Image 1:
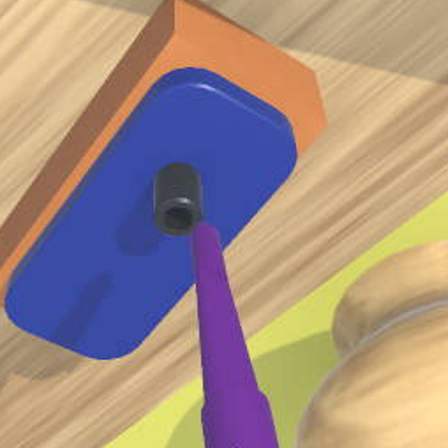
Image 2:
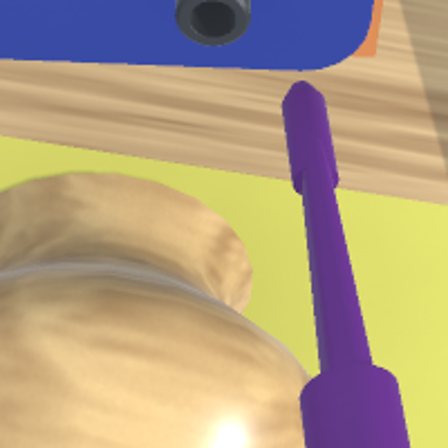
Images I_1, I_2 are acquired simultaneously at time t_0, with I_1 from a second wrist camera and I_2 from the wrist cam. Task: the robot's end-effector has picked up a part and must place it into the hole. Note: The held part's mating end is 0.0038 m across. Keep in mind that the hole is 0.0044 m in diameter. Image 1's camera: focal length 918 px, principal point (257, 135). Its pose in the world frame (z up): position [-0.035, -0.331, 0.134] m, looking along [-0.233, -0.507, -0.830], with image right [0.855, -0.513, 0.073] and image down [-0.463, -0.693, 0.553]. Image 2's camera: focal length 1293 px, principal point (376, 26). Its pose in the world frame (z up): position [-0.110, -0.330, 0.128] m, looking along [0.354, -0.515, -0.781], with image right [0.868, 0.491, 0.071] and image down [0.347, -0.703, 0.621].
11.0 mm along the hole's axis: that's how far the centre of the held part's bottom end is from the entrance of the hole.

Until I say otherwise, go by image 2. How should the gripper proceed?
Swing the part's tail end 5 degrees to the left and 3 degrees nearer to the camera, pivoting on its tip. Shift the part 8.0 mm to the left and 1.0 mm further from the camera. Then push it straight in.
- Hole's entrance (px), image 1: (177, 219)
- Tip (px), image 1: (202, 227)
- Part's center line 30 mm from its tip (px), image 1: (234, 404)
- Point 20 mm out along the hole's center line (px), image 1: (178, 320)
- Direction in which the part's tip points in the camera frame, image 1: [-0.16, -0.51, 0.85]
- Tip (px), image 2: (300, 88)
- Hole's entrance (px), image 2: (212, 19)
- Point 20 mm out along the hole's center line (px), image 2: (206, 170)
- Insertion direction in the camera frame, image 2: [-0.07, -0.62, 0.78]
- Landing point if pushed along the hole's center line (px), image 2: (297, 11)
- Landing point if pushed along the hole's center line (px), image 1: (200, 177)
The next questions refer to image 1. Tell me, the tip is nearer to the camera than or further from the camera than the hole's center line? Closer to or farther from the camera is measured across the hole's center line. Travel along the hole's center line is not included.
Nearer
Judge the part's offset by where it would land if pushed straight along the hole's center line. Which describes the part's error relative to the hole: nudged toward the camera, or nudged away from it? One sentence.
It's nudged toward the camera.
